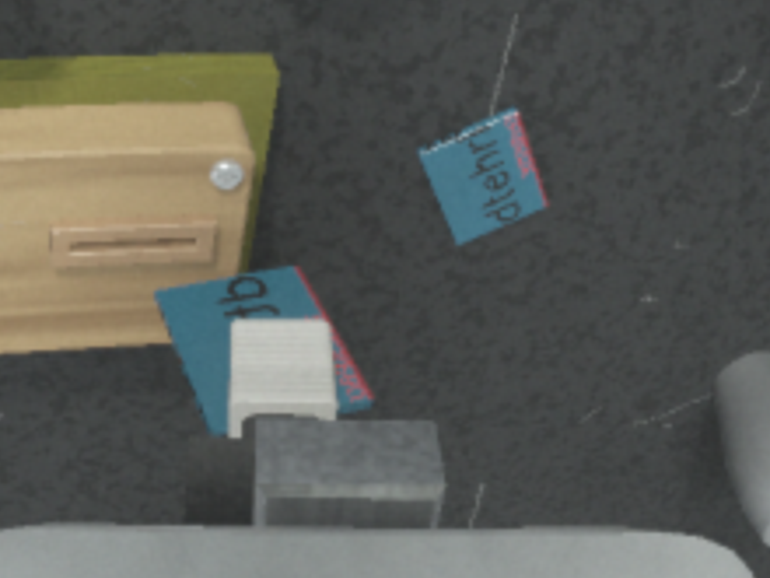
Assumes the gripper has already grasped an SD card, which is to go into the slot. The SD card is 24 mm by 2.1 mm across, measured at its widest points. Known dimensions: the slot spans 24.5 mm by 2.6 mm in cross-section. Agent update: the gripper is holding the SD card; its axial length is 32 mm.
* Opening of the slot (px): (133, 246)
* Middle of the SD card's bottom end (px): (226, 281)
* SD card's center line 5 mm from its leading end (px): (236, 300)
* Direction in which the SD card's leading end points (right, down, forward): [-0.32, -0.68, 0.66]
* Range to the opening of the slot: 20.3 cm
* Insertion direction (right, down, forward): [-0.19, -0.77, 0.61]
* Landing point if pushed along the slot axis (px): (199, 167)

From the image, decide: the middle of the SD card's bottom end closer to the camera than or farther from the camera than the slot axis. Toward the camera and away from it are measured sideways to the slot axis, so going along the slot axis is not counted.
Closer

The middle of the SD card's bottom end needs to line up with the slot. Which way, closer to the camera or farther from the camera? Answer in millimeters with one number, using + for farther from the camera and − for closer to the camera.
16

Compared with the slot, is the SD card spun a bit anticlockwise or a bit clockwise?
anticlockwise

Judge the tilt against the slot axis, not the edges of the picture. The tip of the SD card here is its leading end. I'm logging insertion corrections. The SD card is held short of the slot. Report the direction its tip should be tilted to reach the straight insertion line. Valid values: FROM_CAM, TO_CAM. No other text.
TO_CAM

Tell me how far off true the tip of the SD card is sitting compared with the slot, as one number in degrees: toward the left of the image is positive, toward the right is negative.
8°

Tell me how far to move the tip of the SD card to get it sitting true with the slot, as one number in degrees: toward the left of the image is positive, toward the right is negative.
-8°
